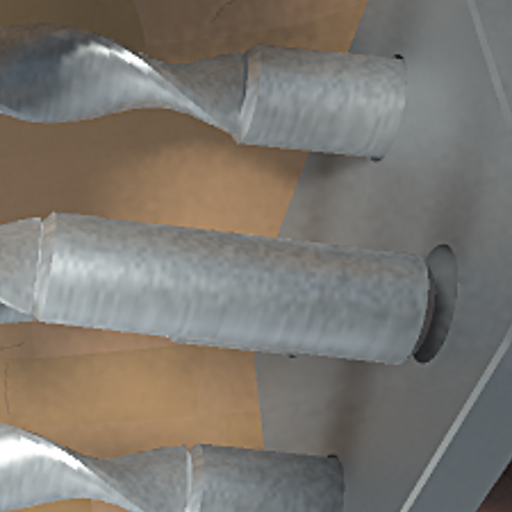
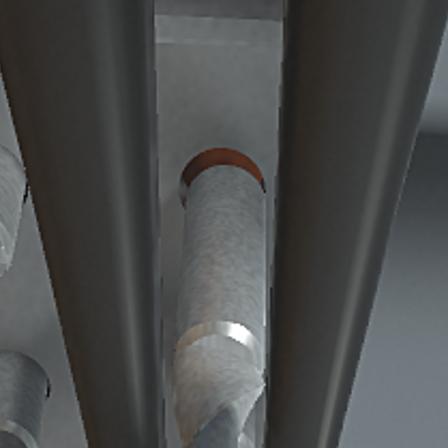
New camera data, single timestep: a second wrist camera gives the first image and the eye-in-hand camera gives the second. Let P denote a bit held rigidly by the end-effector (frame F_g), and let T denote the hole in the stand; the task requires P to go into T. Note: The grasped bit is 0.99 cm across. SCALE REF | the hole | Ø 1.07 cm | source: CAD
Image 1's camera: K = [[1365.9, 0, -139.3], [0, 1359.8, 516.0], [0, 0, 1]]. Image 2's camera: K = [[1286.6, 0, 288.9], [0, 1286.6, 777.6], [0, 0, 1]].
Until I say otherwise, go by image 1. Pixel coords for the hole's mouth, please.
(431, 304)
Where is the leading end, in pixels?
(417, 311)
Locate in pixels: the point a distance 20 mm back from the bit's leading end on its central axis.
(194, 284)
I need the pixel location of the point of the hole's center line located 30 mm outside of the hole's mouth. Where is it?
(98, 269)
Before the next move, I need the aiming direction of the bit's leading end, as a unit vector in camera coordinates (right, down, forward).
[0.99, 0.12, -0.03]
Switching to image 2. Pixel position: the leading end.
(226, 200)
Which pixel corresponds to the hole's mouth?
(222, 190)
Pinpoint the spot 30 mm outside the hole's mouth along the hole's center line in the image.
(221, 331)
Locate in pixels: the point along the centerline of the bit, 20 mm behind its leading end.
(222, 291)
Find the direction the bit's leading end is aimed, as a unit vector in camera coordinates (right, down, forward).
[-0.01, -0.79, 0.61]
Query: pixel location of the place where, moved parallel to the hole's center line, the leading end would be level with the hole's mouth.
(226, 195)
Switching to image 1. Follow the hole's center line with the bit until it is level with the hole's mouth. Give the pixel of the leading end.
(430, 312)
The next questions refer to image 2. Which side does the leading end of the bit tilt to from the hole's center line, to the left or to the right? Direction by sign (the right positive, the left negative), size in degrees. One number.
1.2
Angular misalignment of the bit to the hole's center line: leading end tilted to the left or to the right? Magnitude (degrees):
1.2° right
